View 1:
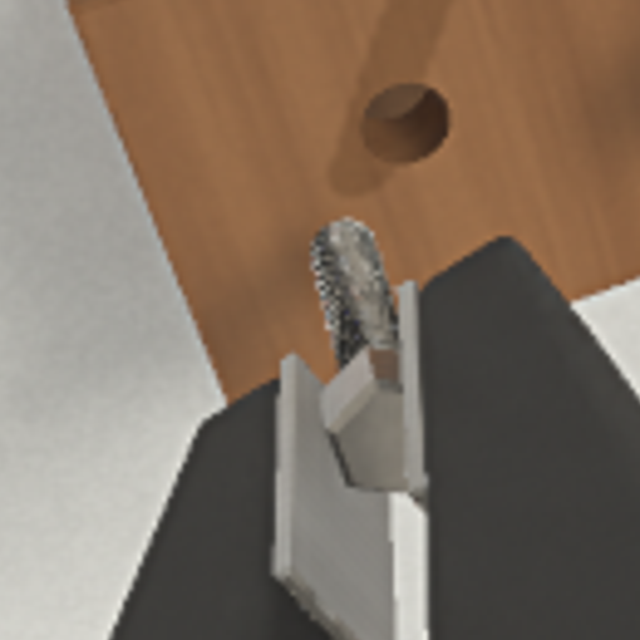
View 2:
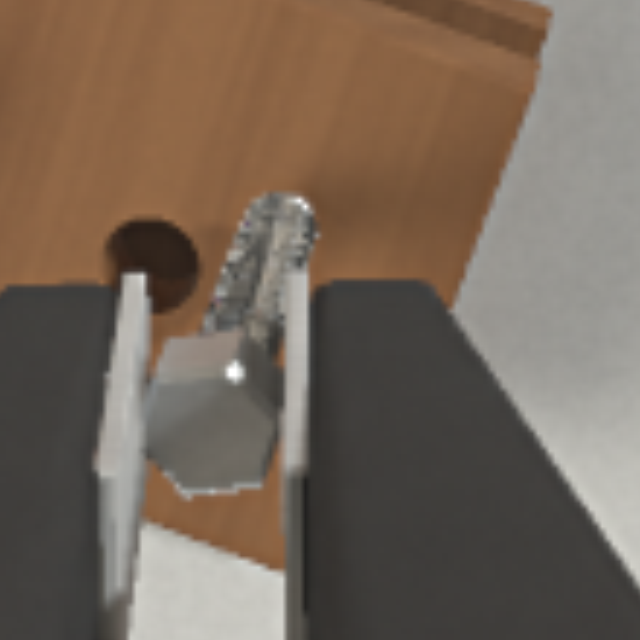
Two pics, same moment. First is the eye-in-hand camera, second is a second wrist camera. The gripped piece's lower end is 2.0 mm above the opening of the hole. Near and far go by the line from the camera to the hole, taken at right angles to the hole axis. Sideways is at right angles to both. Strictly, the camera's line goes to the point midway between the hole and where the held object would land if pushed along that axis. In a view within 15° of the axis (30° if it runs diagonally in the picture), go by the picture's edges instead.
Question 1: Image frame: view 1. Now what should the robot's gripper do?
Tilt the gripped piece's back end 7° to the far side, pivoting on its tip. Shift the gripped piece 6.2 mm right and 5.0 mm to the near side. Then guide it straight in.
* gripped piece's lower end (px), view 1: (343, 248)
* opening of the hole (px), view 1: (406, 123)
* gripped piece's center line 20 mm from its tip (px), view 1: (389, 417)
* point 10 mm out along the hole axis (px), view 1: (445, 208)
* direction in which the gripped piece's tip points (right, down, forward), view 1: [-0.12, -0.37, 0.92]
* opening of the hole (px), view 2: (150, 266)
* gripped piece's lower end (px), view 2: (280, 225)
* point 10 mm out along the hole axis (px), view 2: (111, 328)
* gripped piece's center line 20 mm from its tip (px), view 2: (216, 407)
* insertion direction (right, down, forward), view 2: [0.14, -0.19, 0.97]
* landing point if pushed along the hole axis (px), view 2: (286, 214)
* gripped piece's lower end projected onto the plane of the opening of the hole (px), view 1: (337, 231)

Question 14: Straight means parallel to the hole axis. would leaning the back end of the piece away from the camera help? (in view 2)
no

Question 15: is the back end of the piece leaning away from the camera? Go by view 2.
yes
